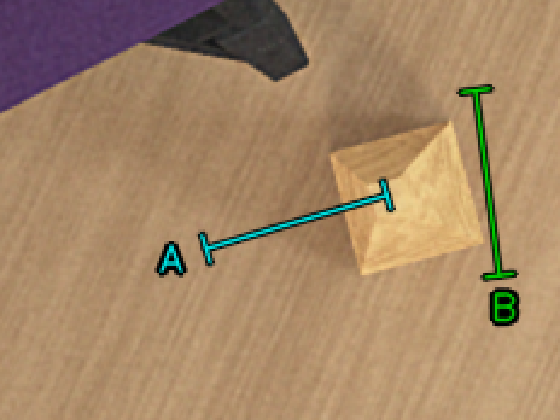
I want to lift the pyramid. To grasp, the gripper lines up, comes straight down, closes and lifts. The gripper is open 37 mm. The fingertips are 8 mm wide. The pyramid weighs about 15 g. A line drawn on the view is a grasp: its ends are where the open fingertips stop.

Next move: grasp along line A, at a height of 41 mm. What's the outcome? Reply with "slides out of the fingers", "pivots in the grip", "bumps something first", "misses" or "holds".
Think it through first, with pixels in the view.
Open fingertips: [206, 248] and [386, 195]
Way in: a finger hits the pyramid at [403, 195].
Answer: bumps something first
